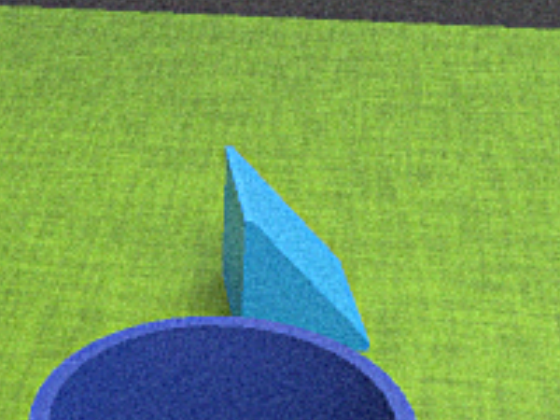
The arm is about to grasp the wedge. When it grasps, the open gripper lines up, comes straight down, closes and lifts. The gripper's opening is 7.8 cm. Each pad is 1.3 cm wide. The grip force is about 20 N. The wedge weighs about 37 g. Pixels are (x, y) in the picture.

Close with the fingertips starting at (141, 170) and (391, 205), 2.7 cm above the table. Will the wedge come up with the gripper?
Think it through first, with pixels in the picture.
Way in: clear.
The fingers overlap it by 1.4 cm from their tips.
They meet a corner or a slope.
That's too steep for friction to hold.
Answer: No
